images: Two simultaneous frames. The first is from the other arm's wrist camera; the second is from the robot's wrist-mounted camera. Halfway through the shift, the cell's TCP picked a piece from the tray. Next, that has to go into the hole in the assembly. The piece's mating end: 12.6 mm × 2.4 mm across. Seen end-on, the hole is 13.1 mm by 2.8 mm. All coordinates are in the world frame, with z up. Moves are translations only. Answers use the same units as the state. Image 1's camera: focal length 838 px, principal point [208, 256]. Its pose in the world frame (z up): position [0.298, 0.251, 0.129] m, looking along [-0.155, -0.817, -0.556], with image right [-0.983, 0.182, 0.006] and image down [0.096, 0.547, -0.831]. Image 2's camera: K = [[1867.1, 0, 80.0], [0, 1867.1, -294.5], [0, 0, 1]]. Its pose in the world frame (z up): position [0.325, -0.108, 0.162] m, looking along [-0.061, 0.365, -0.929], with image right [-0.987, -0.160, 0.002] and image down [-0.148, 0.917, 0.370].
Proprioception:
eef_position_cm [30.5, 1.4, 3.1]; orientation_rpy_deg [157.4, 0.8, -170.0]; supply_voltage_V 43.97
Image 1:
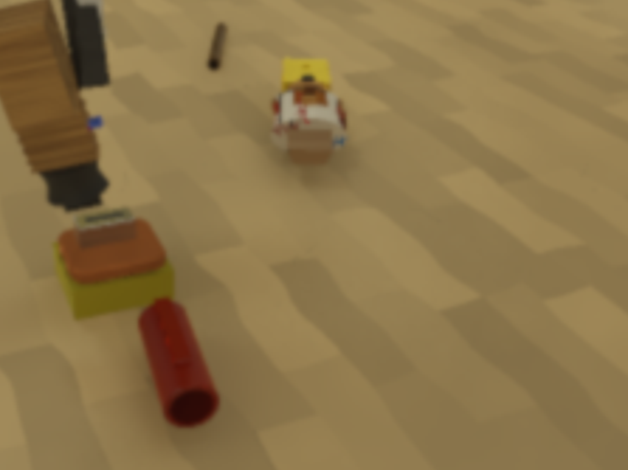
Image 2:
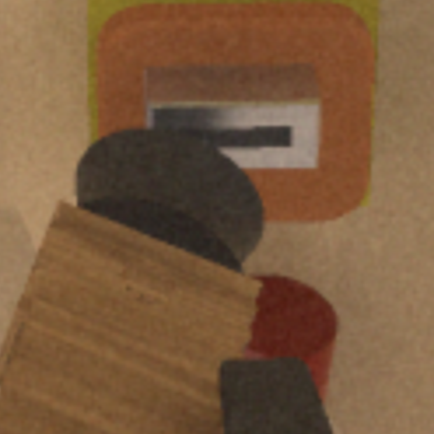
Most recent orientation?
[157.4, 0.8, -170.0]
